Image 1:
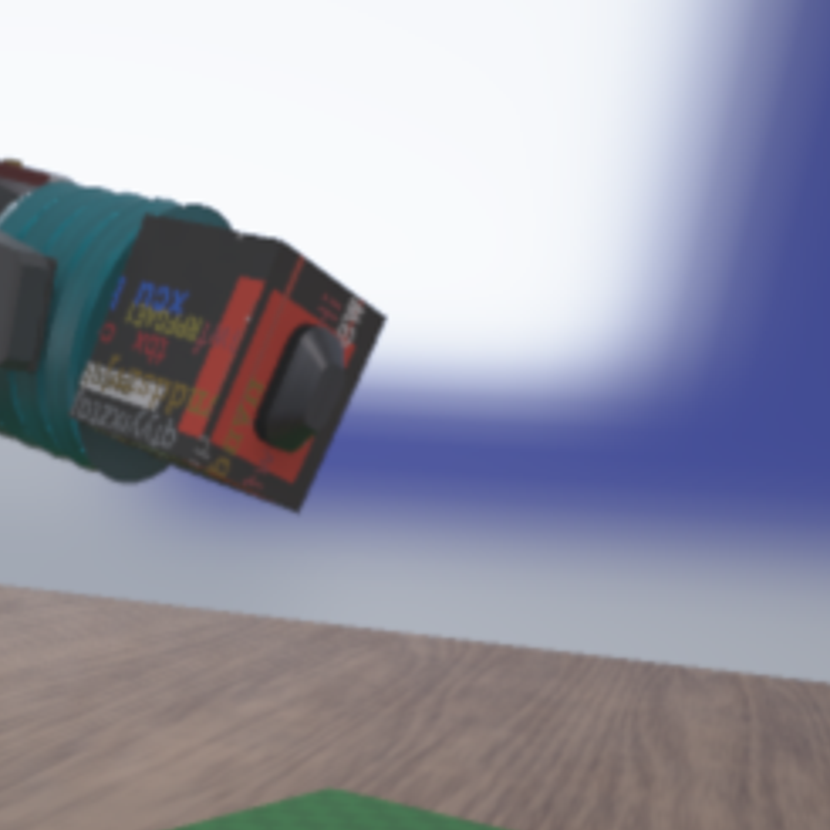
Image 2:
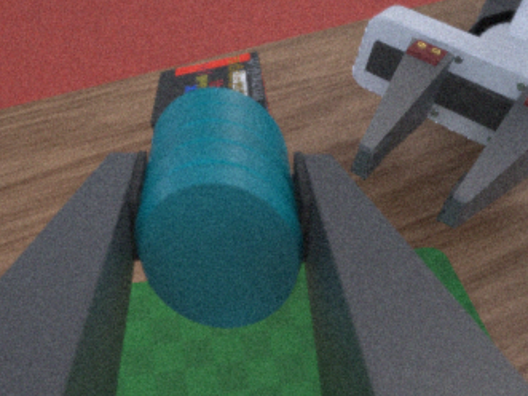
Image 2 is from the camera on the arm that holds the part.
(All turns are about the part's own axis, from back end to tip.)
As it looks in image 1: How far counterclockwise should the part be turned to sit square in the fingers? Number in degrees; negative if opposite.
13
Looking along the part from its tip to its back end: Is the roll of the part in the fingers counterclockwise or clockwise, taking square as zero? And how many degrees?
clockwise, 13°
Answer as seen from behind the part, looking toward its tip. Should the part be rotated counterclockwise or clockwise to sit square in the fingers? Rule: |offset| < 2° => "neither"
clockwise
